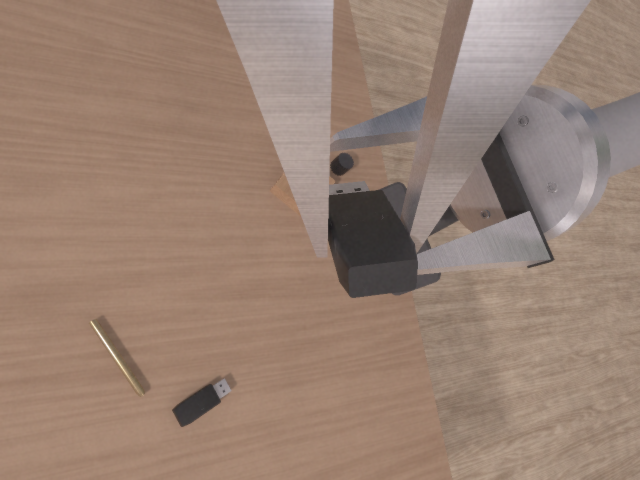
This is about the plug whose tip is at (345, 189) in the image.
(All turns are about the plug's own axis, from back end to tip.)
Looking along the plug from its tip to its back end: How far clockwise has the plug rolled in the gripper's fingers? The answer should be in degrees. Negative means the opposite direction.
3
